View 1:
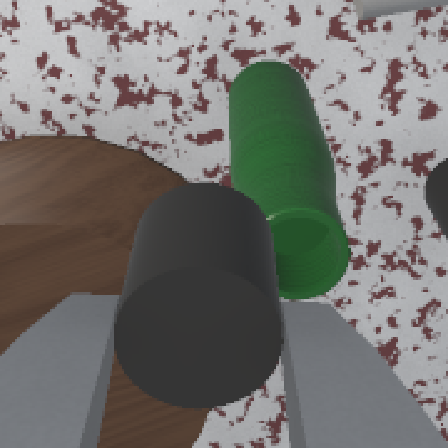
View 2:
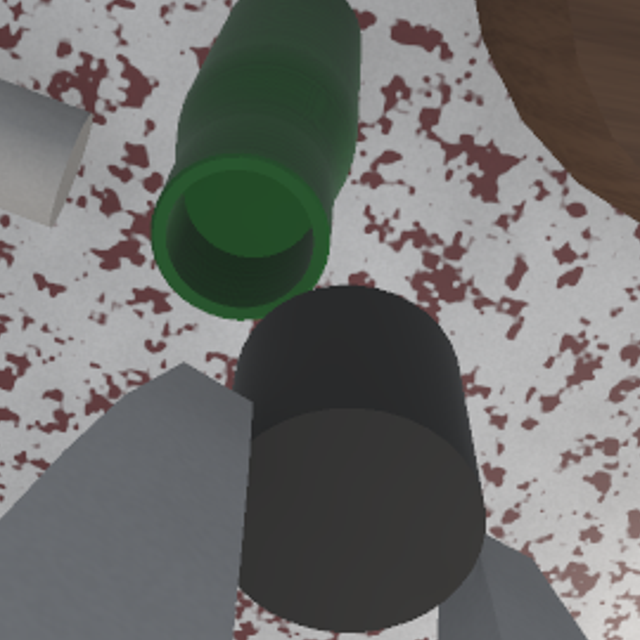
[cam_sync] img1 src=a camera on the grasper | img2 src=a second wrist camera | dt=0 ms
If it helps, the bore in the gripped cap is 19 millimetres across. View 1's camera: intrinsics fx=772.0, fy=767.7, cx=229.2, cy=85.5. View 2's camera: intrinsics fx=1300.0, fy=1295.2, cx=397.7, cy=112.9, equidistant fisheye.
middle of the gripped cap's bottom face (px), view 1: (204, 243)
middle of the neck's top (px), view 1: (298, 256)
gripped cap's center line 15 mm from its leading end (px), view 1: (201, 295)
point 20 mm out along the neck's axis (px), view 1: (311, 322)
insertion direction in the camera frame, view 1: [-0.01, -0.30, 0.96]
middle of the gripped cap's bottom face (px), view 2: (347, 387)
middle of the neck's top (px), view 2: (239, 240)
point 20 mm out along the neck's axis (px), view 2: (217, 325)
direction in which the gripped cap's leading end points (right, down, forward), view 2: [-0.04, -0.26, 0.96]
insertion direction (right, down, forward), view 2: [-0.02, -0.28, 0.96]
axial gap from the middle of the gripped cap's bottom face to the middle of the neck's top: 0.0060 m
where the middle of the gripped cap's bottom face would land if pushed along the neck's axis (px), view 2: (348, 360)
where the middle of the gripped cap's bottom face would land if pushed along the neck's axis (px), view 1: (204, 226)

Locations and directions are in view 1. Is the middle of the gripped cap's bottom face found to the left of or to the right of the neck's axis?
left

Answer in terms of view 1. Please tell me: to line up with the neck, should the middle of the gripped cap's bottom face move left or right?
right

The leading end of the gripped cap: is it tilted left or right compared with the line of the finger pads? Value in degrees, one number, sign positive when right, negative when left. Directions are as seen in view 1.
0

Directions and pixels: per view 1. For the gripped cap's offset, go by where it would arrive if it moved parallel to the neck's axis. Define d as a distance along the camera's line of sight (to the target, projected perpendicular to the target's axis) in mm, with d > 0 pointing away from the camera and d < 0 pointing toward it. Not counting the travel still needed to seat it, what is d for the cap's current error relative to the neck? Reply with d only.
-7.2

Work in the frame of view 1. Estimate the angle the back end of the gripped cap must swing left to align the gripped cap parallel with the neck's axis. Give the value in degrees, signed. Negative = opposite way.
-1

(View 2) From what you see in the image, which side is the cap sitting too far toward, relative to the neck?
The right
